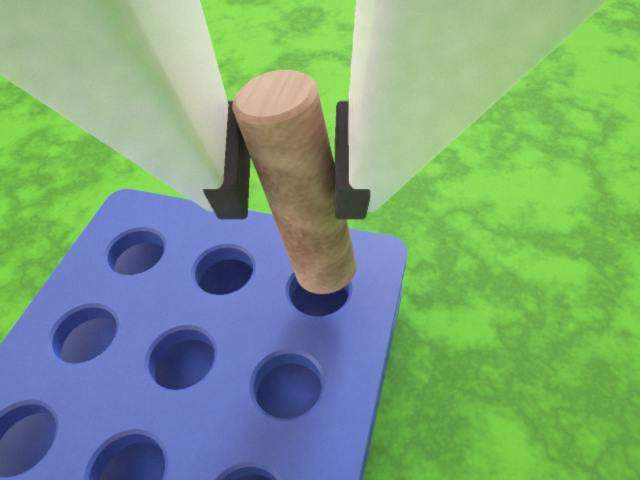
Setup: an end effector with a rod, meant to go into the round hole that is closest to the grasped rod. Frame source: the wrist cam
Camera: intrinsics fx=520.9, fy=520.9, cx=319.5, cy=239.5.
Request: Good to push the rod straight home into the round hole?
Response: No. Swing the rod's upper end 8° to the right, pivoting on its leading end. Shift the rod 2.5 mm to the left and 0.6 mm further from the camera. Then guide it straight in.
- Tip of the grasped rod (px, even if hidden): (326, 270)
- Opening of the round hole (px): (318, 288)
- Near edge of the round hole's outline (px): (320, 314)
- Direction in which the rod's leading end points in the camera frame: [0.19, 0.64, 0.75]
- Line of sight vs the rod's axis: 38°
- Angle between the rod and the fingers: 25°
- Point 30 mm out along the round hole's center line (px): (313, 219)
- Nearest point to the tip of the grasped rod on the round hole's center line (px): (317, 269)
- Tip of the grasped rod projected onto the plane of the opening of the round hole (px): (327, 289)
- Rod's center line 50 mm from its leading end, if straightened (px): (317, 122)
